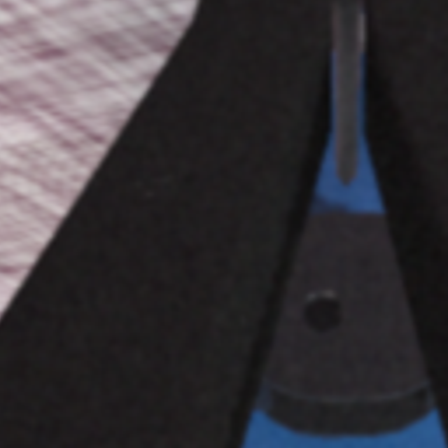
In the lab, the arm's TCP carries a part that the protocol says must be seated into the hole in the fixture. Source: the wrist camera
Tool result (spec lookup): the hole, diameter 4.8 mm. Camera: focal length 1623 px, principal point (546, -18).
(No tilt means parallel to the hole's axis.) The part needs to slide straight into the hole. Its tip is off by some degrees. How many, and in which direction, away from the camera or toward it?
2 degrees, toward the camera.
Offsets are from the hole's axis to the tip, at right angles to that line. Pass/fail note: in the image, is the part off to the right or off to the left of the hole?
Off to the right
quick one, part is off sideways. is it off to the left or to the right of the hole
to the right
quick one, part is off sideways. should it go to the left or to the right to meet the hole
to the left
